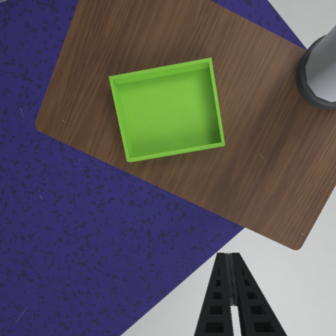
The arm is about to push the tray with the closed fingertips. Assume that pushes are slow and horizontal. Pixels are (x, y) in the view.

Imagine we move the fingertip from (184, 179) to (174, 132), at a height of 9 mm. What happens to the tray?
It slides along with almost no turn.
